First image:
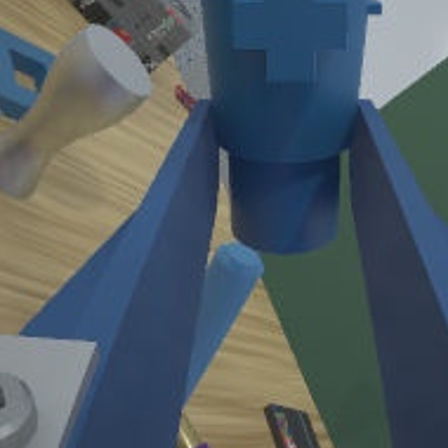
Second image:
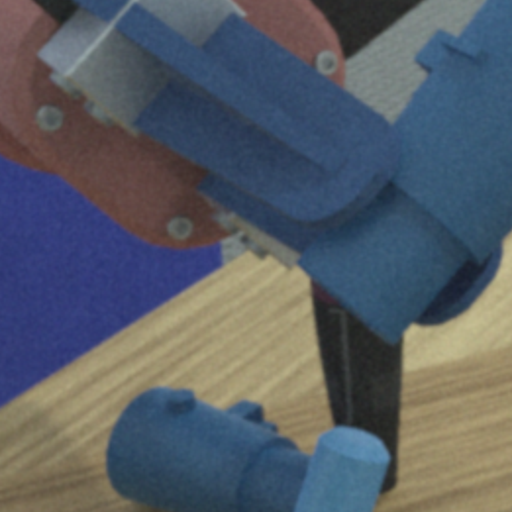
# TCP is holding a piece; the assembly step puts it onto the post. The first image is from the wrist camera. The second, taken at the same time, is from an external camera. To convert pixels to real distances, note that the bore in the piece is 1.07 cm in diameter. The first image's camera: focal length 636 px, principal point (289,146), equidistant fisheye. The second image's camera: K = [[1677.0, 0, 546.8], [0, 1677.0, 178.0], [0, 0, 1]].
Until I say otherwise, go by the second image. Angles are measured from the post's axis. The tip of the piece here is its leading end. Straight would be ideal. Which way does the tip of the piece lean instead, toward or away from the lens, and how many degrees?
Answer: Toward the lens, 13°
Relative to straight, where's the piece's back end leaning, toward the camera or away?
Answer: It's leaning away from the camera.
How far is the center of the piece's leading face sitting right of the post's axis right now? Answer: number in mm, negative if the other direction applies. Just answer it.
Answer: -7.6
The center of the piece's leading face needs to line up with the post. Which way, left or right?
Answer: right
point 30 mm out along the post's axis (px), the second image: (423,234)
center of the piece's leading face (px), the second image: (344,304)
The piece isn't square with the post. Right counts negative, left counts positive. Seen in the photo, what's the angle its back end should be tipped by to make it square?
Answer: 23°
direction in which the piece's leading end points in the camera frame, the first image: [0.00, 0.93, 0.37]
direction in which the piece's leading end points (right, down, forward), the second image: [-0.64, 0.76, -0.16]
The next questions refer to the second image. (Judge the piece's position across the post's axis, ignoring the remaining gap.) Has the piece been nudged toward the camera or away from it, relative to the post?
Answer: Away from it
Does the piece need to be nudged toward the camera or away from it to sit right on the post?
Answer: Toward it
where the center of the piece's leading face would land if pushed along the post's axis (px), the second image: (311,404)
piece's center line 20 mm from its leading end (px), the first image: (284,118)
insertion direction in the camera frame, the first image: [-0.44, 0.82, 0.36]
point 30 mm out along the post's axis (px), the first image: (312,128)
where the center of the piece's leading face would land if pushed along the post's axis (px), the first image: (247,291)
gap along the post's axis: 15.4 mm
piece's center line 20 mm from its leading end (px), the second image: (433,199)
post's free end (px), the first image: (243,253)
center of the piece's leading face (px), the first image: (284,227)
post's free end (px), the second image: (357,436)
